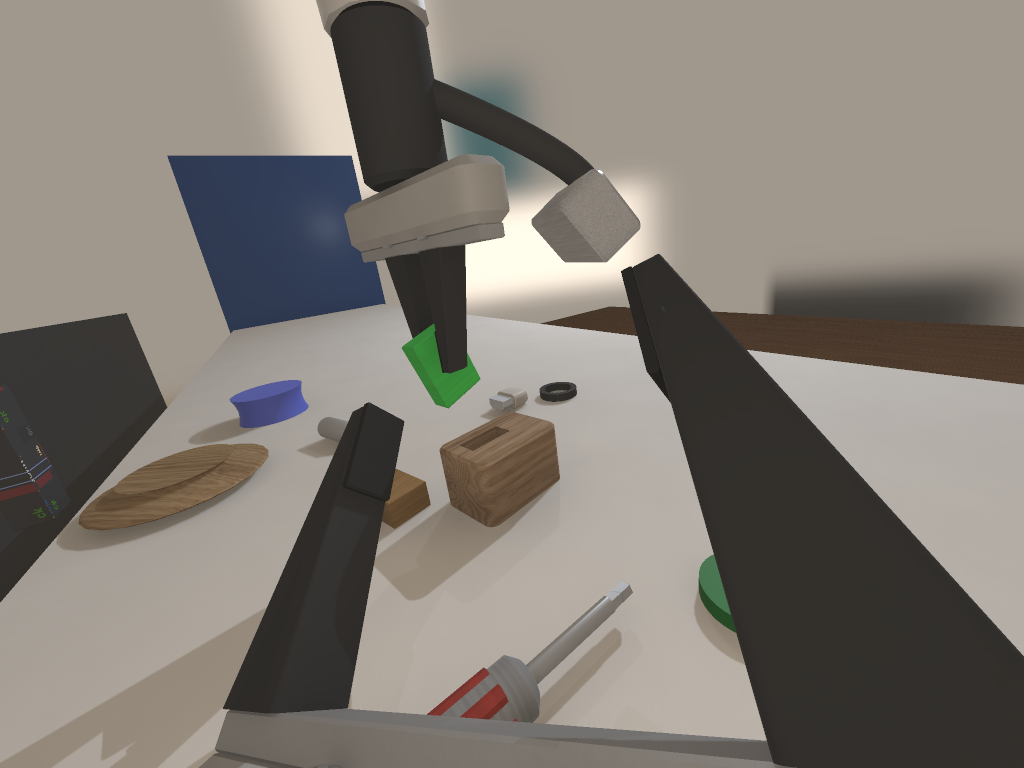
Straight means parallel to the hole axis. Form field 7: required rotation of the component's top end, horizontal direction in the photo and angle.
Right, 16°

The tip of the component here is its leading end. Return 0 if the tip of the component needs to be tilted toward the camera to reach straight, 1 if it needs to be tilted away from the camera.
0

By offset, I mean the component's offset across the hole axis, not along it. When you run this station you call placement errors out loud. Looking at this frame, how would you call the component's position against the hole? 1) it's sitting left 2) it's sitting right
1

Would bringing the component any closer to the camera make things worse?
No
